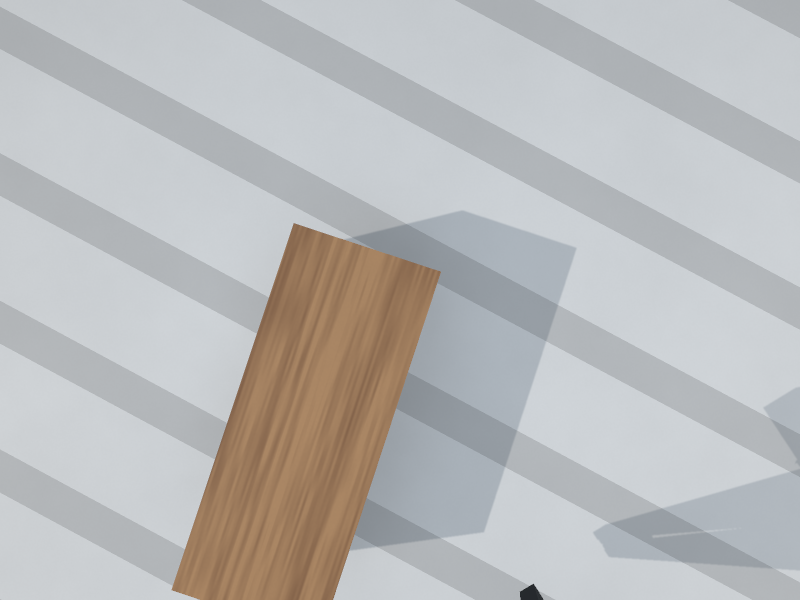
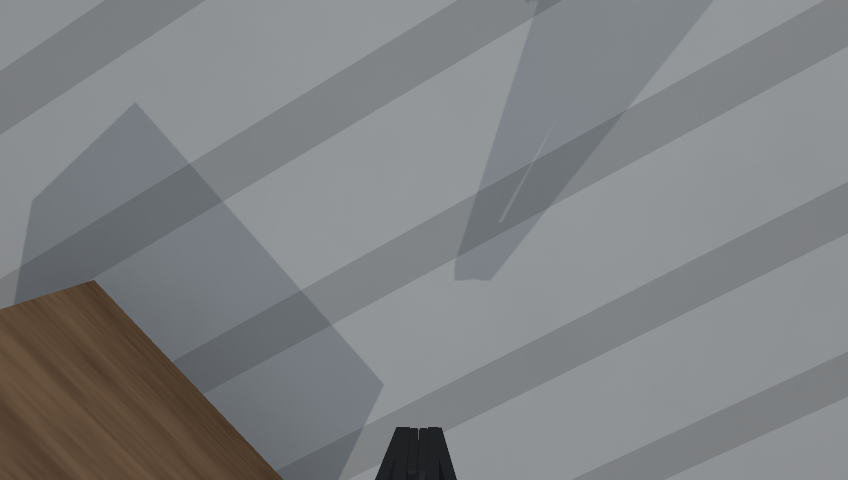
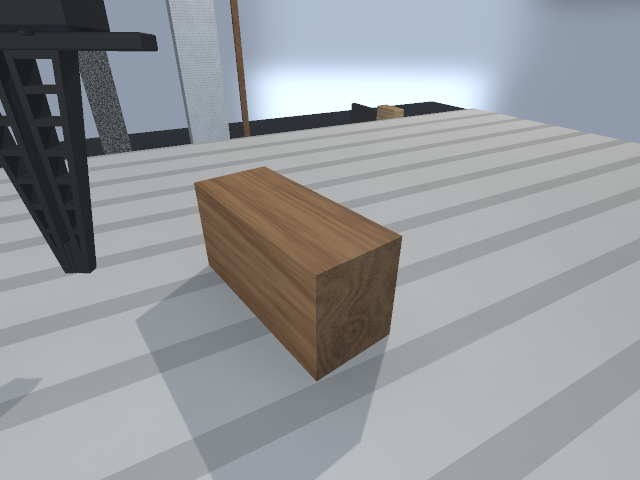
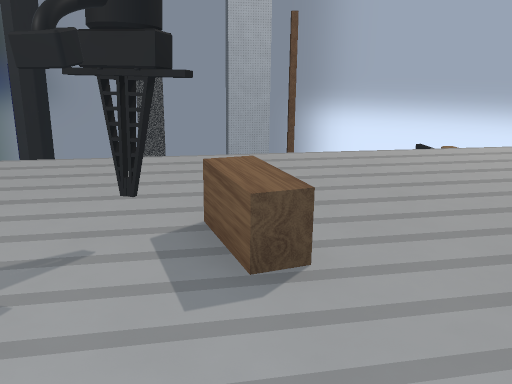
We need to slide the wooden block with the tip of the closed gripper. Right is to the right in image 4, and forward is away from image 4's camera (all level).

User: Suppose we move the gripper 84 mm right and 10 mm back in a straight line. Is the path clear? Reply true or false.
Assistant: false
